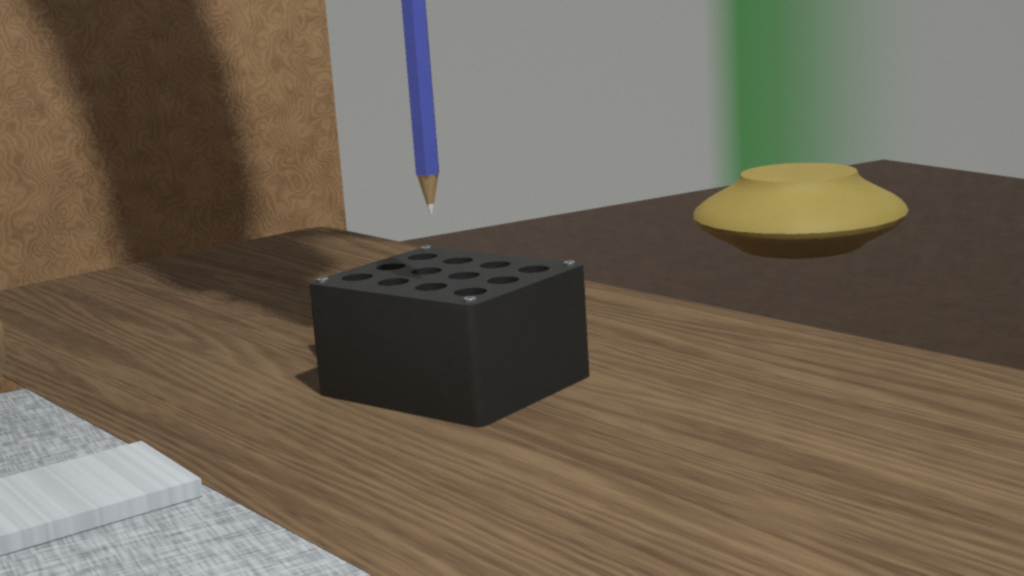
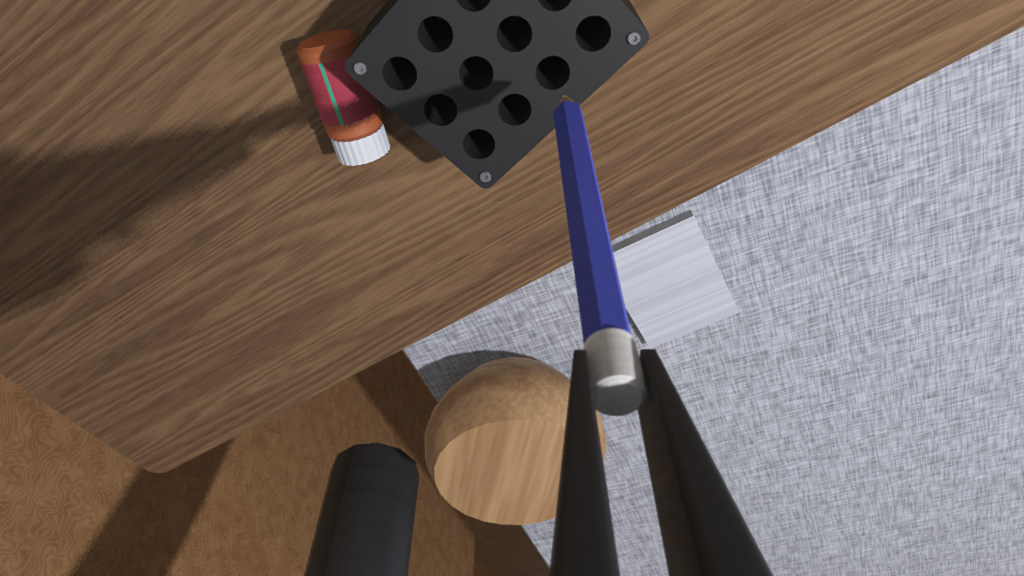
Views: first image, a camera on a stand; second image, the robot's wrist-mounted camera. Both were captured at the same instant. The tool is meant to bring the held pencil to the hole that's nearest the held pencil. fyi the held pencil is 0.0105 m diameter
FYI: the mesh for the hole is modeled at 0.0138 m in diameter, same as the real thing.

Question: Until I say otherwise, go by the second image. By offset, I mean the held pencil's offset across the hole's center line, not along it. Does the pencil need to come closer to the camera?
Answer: No.
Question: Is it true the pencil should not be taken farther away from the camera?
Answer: No
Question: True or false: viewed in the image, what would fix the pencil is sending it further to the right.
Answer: False
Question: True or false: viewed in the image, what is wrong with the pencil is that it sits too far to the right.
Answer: True
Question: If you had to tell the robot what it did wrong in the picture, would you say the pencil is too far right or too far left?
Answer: I'd say it's too far right.
